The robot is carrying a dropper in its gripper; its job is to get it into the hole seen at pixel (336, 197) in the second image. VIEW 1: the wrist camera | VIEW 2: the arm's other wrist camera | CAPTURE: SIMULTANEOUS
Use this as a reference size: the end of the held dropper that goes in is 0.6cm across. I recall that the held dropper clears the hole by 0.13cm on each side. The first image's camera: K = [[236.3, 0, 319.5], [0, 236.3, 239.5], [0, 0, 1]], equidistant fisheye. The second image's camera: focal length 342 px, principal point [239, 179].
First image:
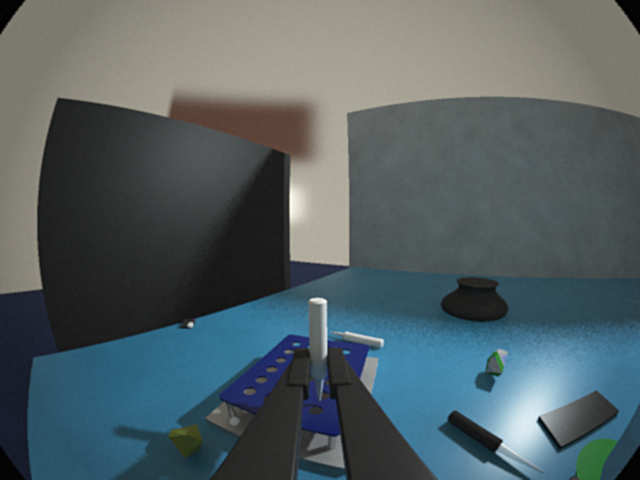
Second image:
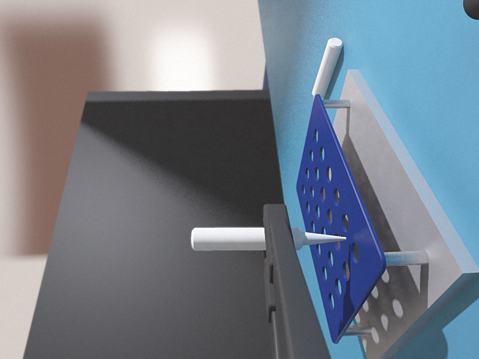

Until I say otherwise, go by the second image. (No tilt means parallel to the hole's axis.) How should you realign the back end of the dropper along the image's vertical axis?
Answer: Tilt it down
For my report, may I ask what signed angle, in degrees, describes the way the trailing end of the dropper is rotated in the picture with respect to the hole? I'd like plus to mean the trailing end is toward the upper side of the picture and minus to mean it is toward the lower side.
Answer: +2°
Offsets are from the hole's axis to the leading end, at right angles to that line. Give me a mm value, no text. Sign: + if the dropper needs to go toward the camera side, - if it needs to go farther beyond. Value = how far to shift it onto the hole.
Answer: -14
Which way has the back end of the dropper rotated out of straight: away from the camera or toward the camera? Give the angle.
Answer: Away from the camera, 4°
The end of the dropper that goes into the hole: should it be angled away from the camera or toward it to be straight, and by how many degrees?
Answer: Away from the camera, 4°
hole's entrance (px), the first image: [330, 381]
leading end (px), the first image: [319, 400]
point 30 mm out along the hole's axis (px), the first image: [331, 345]
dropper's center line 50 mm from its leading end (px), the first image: [317, 328]
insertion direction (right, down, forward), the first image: [0.00, 1.00, 0.06]
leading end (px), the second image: [345, 238]
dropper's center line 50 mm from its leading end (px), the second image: [229, 239]
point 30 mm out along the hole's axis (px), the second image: [273, 198]
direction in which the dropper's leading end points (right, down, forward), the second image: [1.00, -0.01, -0.02]
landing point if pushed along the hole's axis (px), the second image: [350, 238]
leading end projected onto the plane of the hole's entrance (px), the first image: [319, 402]
